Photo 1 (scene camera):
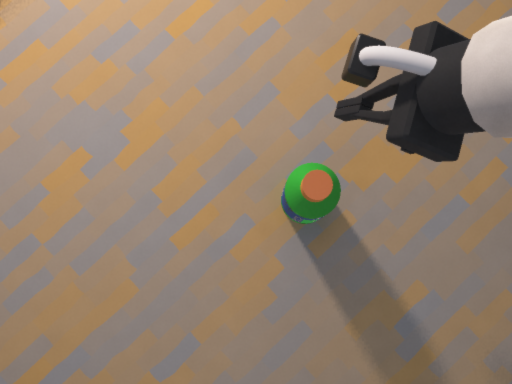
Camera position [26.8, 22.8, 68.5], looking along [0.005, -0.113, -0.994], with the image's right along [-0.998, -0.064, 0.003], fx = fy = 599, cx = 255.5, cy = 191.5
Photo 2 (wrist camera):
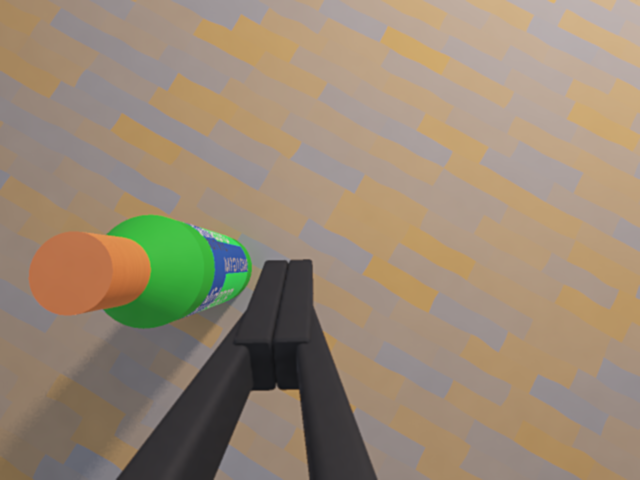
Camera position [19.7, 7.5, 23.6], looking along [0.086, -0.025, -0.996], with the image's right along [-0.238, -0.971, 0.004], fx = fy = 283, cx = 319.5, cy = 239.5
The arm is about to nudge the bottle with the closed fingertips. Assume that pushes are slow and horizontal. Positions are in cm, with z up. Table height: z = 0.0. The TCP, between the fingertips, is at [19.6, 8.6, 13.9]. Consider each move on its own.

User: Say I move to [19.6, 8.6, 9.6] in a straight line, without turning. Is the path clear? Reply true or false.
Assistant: true

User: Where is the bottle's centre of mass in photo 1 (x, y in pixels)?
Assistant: [309, 194]

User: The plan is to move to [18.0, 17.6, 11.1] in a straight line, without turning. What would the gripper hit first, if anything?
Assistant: Nothing

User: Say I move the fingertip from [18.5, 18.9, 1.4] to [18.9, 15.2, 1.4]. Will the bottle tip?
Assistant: No.
